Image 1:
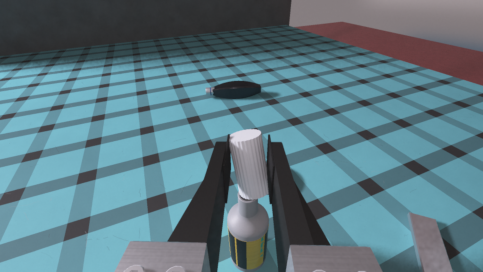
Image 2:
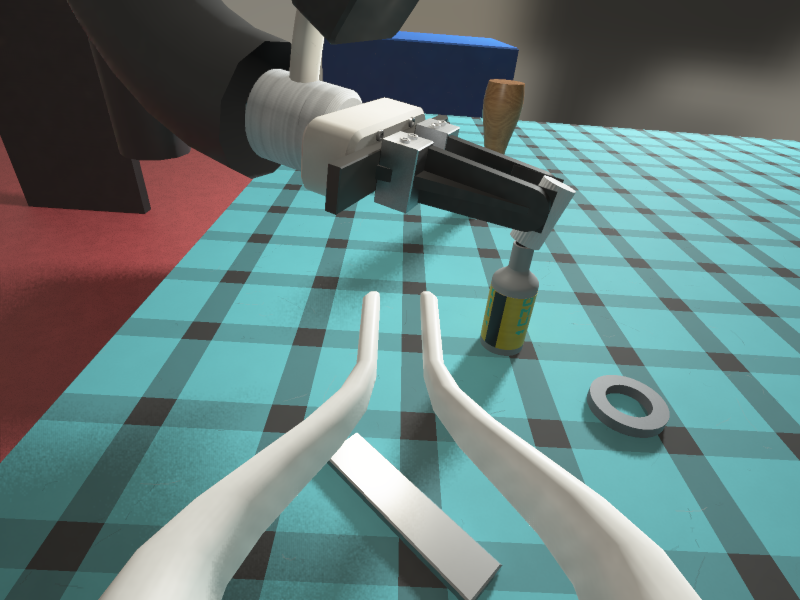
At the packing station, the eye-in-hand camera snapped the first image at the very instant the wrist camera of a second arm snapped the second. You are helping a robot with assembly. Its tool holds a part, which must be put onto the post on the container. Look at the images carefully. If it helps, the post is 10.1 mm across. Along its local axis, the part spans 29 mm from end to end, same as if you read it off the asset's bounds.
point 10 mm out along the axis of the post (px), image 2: [529, 223]
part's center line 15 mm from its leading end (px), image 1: [249, 162]
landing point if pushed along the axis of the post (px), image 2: [523, 246]
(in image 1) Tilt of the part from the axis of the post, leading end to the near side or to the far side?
near side
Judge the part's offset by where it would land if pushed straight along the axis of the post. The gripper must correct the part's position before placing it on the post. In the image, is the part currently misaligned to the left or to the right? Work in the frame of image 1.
To the right
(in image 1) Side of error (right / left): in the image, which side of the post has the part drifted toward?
Right
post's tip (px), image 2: [524, 243]
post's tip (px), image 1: [247, 194]
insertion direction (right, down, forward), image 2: [-0.07, 0.84, 0.54]
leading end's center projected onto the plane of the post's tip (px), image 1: [254, 193]
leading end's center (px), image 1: [254, 190]
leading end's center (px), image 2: [524, 241]
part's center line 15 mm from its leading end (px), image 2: [542, 212]
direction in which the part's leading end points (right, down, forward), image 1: [0.18, 0.93, 0.32]
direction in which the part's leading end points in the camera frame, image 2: [-0.39, 0.79, 0.47]
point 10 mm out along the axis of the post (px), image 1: [247, 180]
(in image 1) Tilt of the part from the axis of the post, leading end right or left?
right
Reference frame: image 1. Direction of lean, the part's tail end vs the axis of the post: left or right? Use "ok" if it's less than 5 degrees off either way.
left
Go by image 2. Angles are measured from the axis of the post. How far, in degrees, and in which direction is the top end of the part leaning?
18° to the right
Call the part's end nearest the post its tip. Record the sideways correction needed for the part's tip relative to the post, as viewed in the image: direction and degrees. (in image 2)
Right, 18°
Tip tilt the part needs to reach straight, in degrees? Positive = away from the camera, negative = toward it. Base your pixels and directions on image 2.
+8°
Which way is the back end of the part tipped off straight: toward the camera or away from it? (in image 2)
The back end is tipped away from the camera.
